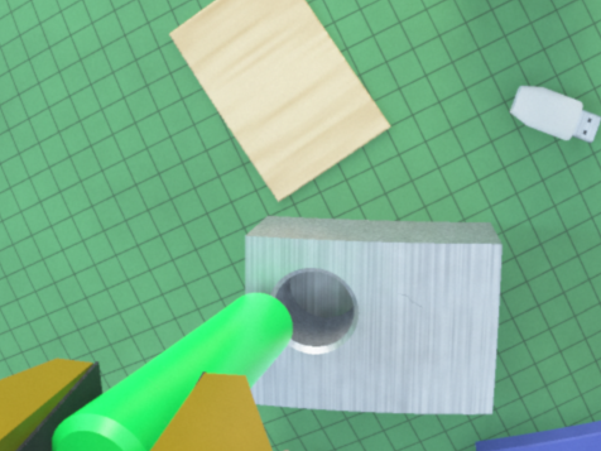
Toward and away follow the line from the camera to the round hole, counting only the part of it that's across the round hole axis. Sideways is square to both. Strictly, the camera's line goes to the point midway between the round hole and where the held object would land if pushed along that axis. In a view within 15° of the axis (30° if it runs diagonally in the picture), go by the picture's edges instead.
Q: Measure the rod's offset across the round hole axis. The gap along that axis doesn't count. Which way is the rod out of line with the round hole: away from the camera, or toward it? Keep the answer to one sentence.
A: It is out of line away from the camera.
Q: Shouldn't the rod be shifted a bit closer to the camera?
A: Yes
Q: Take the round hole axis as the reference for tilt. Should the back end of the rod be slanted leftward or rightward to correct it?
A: It should be slanted rightward.
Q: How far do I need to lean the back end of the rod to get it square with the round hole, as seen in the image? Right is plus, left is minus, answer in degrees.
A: 5°
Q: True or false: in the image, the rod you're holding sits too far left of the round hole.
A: True
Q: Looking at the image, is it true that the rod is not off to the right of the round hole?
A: Yes
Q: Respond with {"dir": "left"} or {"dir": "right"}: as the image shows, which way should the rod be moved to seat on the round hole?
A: {"dir": "right"}
